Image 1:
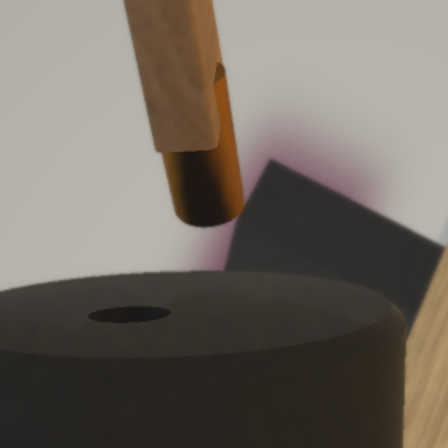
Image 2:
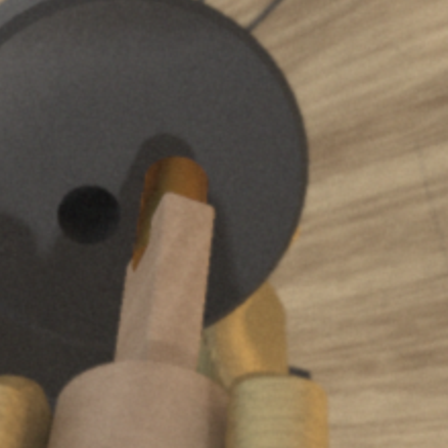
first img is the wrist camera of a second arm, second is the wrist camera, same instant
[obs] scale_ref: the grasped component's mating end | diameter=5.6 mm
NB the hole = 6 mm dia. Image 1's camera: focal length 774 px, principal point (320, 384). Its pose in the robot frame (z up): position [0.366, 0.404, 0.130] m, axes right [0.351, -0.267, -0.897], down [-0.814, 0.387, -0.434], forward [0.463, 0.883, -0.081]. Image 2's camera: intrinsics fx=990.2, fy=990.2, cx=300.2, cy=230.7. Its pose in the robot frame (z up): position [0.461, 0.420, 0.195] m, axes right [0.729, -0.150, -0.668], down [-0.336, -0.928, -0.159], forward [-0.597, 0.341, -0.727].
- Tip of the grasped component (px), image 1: (210, 208)
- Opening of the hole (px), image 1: (129, 314)
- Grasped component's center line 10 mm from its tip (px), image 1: (187, 86)
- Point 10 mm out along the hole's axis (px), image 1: (119, 172)
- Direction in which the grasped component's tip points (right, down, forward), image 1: [0.06, 0.69, 0.72]
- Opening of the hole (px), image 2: (89, 215)
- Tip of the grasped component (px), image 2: (177, 179)
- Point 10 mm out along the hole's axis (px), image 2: (97, 247)
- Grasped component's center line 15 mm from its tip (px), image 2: (161, 305)
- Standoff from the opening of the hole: 7.1 mm
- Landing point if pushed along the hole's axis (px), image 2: (165, 161)
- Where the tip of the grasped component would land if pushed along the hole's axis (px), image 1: (213, 296)
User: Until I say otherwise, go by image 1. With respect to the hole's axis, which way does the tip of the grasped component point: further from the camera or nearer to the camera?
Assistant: Further
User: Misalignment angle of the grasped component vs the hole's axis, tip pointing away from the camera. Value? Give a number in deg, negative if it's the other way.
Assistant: 28
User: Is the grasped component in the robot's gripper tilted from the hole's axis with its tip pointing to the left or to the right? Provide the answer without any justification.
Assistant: Right
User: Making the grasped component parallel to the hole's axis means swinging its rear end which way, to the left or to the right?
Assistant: Right
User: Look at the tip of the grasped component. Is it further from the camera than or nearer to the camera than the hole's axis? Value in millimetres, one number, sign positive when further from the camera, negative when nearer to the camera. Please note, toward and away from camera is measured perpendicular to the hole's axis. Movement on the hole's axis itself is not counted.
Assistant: 6.0
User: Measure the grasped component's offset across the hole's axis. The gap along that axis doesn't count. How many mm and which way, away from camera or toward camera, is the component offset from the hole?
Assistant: 6.0 mm away from the camera.
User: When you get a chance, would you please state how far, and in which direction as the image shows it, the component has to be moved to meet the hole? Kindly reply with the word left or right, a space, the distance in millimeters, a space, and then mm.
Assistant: left 6.4 mm
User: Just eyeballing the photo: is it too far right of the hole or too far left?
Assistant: It's too far right.
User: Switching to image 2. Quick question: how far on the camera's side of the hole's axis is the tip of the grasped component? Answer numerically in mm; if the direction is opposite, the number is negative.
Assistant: 2.0
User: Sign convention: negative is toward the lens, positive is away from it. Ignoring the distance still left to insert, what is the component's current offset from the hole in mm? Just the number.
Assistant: -2.0
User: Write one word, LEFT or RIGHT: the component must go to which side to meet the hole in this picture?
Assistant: LEFT
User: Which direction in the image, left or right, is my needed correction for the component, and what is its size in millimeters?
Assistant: Left, 8.6 mm
